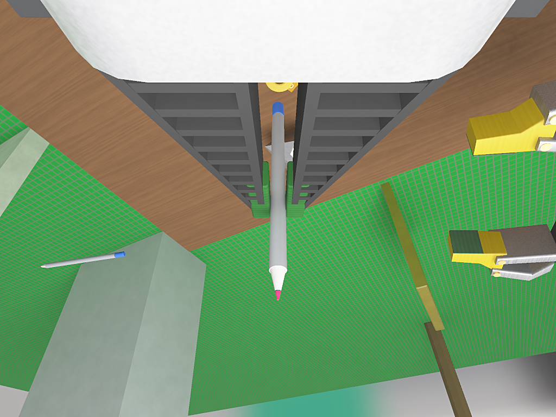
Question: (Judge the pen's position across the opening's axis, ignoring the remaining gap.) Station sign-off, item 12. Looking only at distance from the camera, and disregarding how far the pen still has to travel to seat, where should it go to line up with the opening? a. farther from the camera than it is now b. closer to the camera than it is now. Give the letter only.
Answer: b
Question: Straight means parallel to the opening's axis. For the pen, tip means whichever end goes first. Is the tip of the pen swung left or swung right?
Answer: It's swung right.
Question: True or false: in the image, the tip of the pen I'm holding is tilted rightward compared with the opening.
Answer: True
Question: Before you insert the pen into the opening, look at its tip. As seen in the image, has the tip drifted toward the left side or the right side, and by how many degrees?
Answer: The right side, 2 degrees
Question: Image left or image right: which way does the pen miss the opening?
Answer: Image left
